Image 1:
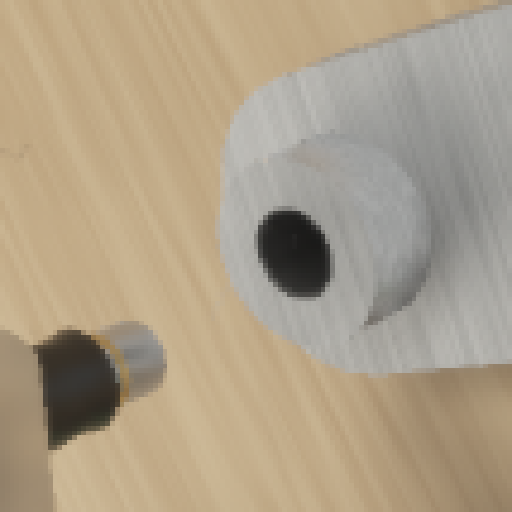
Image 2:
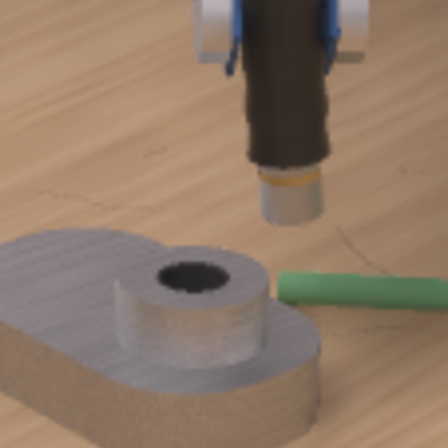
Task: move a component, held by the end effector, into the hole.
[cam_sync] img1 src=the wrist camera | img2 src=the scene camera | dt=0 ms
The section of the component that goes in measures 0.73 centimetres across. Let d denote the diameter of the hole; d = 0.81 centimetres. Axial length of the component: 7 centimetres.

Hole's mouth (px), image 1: (294, 254)
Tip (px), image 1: (138, 356)
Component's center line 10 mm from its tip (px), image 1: (62, 387)
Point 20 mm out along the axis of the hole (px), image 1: (138, 330)
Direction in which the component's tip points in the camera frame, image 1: [0.77, -0.29, 0.57]
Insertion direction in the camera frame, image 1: [0.78, -0.36, 0.52]
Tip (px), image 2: (292, 213)
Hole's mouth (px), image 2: (193, 277)
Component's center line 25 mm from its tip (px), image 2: (281, 11)
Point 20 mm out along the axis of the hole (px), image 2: (196, 121)
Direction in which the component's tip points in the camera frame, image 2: [0.10, 0.87, 0.48]
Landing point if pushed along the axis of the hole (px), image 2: (289, 299)
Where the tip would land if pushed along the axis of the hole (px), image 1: (219, 315)
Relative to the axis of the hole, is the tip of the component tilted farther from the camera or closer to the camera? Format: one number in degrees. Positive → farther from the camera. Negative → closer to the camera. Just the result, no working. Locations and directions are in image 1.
+3.6
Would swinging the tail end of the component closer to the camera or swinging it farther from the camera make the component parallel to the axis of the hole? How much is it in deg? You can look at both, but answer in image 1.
Farther, 3.6°
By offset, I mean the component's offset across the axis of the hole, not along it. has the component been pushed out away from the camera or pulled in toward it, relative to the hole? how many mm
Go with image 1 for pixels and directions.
pushed out away from the camera, 13 mm
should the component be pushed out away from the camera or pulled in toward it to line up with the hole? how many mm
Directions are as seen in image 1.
pulled in toward the camera, 13 mm
